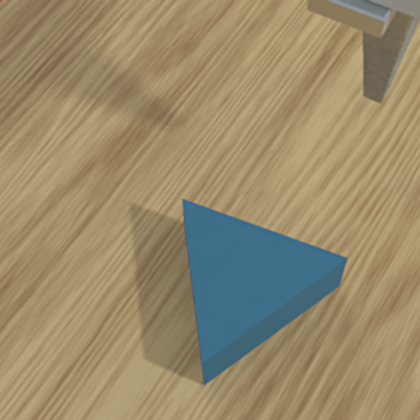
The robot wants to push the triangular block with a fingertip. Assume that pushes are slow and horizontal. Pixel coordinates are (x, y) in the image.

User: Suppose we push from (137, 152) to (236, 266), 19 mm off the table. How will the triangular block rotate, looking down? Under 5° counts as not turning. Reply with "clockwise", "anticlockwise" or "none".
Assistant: none
